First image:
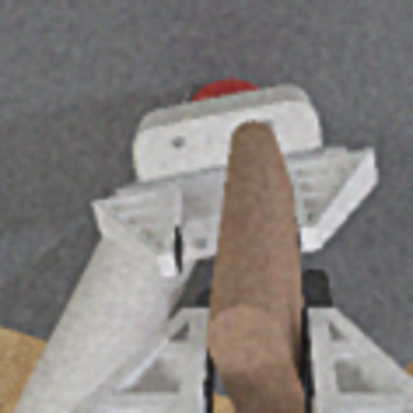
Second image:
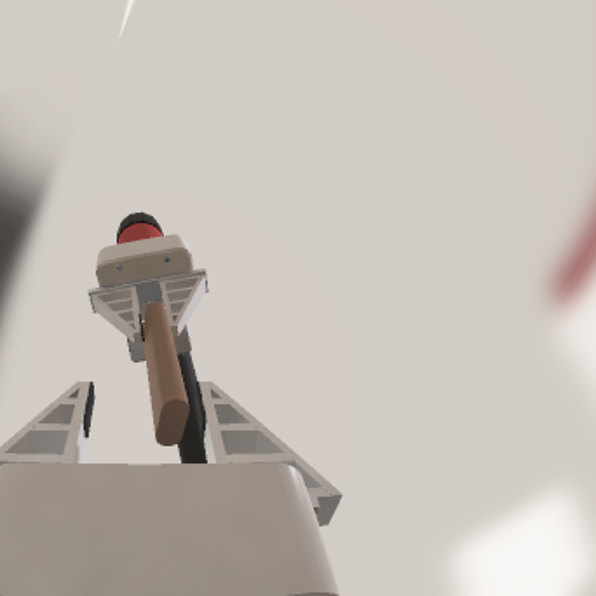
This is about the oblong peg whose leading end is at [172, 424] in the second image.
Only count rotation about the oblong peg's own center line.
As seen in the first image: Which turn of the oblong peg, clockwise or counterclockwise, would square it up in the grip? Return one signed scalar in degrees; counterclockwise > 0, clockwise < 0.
-18
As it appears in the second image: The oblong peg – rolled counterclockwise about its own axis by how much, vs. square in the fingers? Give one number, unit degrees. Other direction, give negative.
-18
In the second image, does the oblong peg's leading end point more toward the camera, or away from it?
Toward
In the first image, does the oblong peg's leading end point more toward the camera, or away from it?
Away
